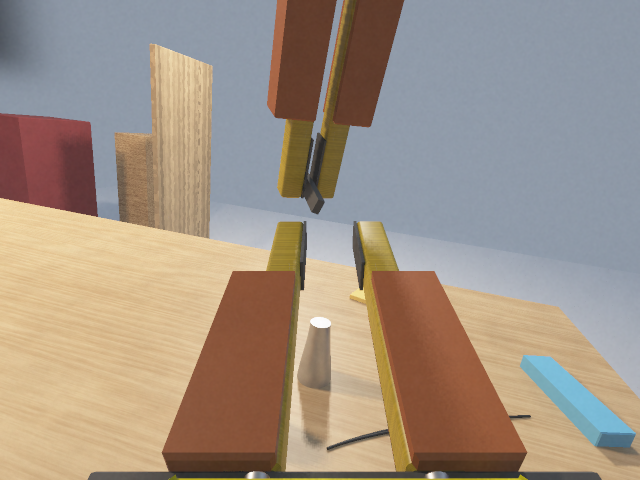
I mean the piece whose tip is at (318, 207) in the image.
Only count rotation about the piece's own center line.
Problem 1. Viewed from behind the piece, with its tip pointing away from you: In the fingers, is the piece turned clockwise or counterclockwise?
Counterclockwise
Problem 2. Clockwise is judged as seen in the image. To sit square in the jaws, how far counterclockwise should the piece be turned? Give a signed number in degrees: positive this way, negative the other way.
18.4
